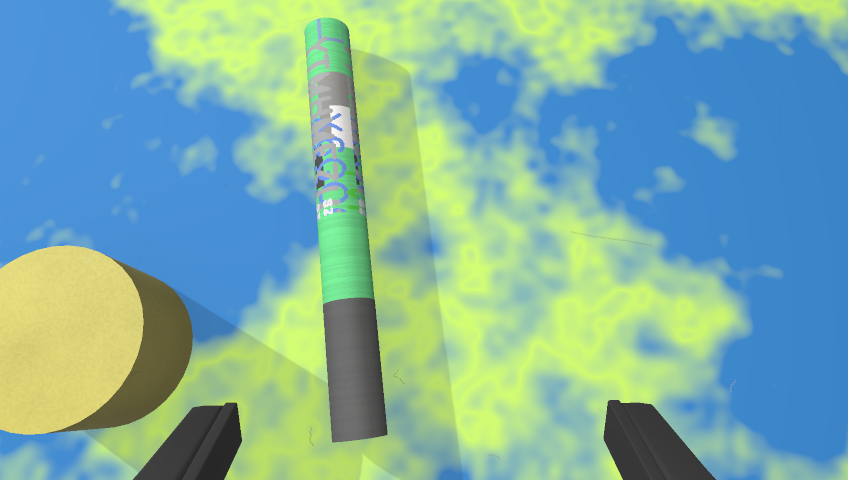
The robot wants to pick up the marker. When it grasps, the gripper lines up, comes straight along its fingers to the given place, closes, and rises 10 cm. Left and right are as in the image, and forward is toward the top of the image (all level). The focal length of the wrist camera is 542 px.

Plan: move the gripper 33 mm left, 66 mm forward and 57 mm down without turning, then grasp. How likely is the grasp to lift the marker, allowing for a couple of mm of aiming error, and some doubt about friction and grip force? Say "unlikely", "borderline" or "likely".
likely

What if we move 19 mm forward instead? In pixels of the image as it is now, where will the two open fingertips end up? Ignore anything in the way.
(249, 324) and (596, 322)

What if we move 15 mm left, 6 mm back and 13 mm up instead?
(123, 463) and (544, 460)

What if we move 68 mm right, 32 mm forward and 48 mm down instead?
(533, 300) and (771, 299)
